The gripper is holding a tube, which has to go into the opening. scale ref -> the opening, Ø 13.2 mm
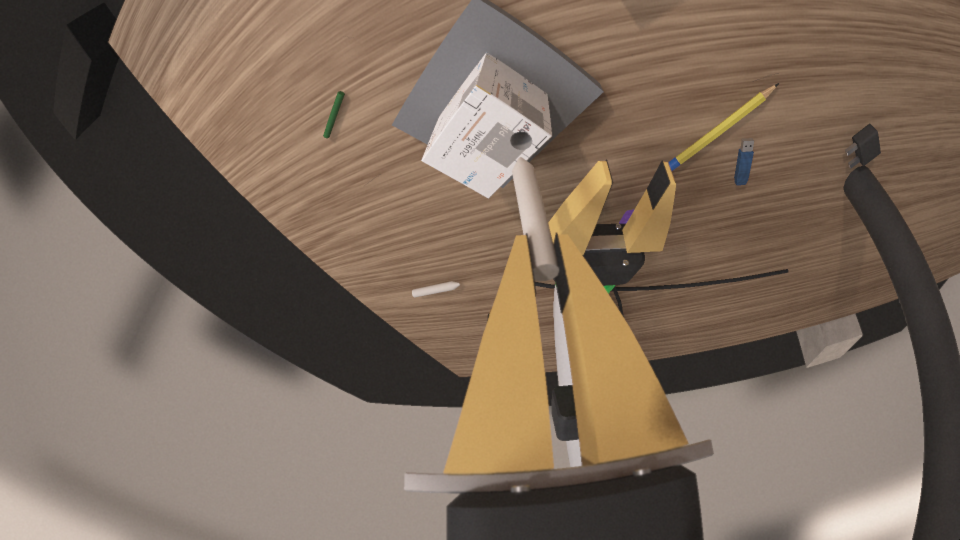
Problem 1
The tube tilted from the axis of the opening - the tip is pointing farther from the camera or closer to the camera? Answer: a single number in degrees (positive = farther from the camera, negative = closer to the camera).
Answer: -1

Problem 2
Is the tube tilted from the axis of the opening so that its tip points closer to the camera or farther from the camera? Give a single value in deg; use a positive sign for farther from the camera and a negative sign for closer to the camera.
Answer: -1

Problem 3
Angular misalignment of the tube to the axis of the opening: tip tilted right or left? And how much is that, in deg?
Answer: left, 9 degrees

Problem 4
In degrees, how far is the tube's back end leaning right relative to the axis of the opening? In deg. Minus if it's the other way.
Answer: 9

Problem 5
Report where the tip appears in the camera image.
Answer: (520, 159)

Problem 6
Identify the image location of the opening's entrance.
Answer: (521, 140)

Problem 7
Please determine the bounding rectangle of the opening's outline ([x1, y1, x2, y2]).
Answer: [510, 131, 532, 150]

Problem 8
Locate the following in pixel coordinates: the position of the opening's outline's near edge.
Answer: (521, 131)

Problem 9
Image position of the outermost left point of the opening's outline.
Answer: (510, 140)

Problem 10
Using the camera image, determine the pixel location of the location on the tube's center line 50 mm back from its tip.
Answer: (535, 225)

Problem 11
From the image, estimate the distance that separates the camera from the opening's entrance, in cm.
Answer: 21.0 cm

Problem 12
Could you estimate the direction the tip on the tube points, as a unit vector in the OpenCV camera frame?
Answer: [-0.04, -0.80, 0.59]

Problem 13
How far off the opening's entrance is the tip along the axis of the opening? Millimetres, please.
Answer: 19.4 mm

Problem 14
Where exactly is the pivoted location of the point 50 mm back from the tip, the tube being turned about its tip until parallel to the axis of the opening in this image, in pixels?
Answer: (517, 224)
